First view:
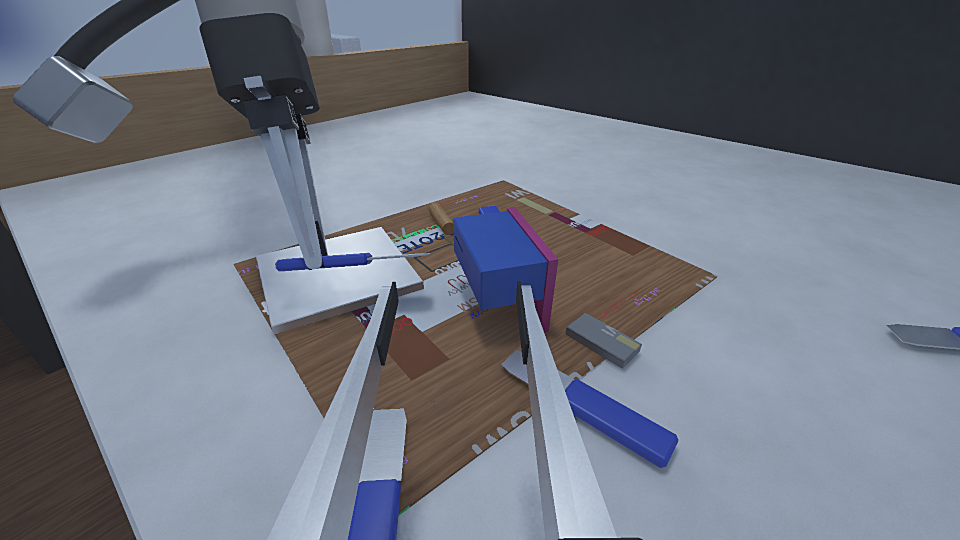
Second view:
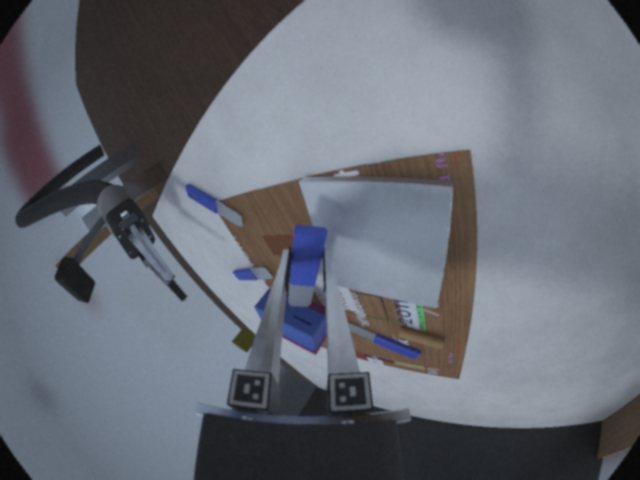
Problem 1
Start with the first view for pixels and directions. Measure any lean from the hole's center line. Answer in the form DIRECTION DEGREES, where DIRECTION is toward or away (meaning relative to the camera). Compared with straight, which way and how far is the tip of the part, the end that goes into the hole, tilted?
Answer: toward 11
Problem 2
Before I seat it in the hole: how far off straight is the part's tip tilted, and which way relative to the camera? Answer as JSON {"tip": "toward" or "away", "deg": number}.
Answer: {"tip": "toward", "deg": 11}
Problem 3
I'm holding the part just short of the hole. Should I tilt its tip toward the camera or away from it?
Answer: Away from the camera.
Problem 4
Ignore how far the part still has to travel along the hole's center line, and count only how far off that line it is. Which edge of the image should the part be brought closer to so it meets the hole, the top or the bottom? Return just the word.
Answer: top
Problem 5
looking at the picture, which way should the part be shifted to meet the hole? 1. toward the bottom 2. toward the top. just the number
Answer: 2
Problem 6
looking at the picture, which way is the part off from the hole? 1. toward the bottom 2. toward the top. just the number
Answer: 1
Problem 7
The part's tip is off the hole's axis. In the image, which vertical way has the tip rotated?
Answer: Down
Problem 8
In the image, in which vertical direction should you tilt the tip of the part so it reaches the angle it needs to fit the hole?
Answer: Up
